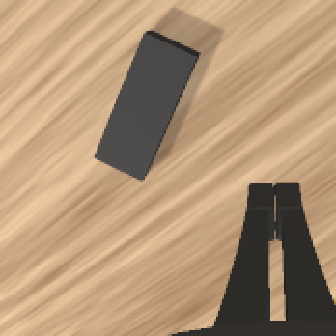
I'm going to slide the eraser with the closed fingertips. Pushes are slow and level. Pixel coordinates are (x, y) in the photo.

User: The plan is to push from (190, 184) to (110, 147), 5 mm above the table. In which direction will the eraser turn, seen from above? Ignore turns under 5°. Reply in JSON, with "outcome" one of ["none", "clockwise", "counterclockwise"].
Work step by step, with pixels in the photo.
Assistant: In the photo, it goes mostly left.
The center of mass is at (146, 106).
The push's line passes below the center of mass.
Pushing left, below the center of mass, turns it clockwise.
Answer: {"outcome": "clockwise"}
